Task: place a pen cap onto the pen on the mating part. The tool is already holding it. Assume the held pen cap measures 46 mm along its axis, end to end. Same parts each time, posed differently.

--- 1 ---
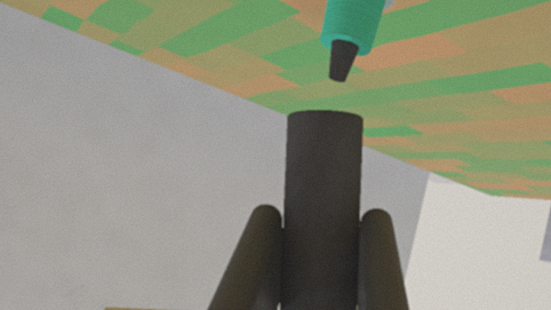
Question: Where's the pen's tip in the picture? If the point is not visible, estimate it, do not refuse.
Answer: [337, 79]

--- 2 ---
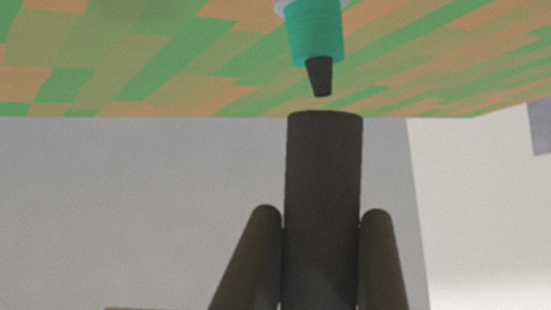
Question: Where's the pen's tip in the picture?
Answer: [323, 95]
